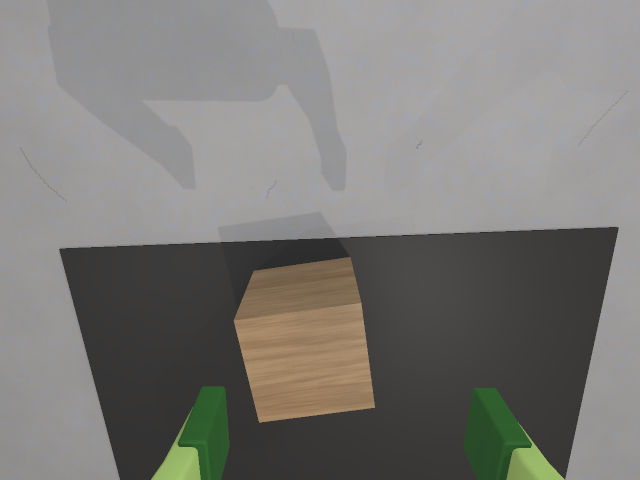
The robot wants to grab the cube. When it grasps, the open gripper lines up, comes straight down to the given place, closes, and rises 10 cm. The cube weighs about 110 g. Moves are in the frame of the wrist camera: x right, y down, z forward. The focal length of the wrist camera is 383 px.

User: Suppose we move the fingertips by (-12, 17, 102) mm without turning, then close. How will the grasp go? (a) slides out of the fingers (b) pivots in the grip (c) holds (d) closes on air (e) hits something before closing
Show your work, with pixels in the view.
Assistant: Open fingertips: (251, 363) and (376, 363)
Their height above the table: 27 mm
Way in: clear.
The fingers overlap it by 30 mm from their tips.
Width at the pads: 60 mm
Once gripped, the pads press on it about 5° from head-on.
Weight: about 110 g
Center of mass: (308, 332), 23 mm horizontally from the middle of where it's gripped
The pads can hold that.
Answer: c
